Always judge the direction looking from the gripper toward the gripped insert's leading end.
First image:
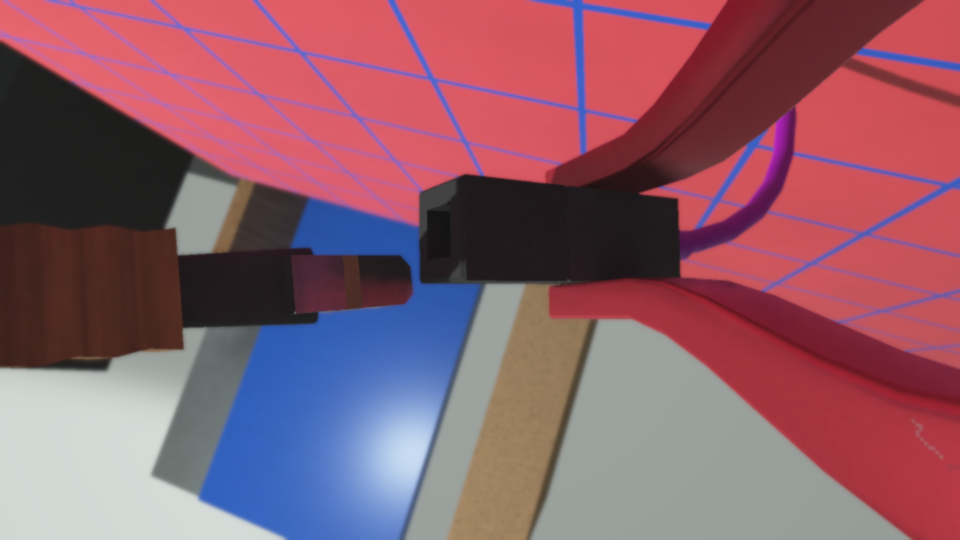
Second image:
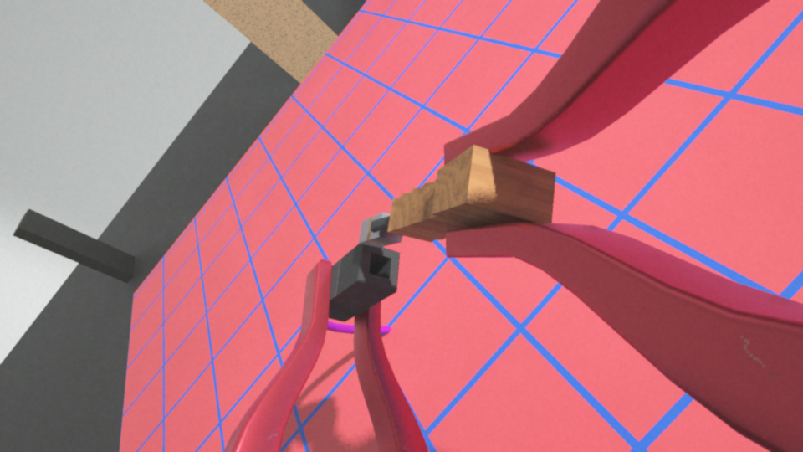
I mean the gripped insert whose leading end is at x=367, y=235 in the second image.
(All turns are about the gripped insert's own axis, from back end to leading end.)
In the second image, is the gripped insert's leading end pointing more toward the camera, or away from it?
Away
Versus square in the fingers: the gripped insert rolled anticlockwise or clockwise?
Clockwise
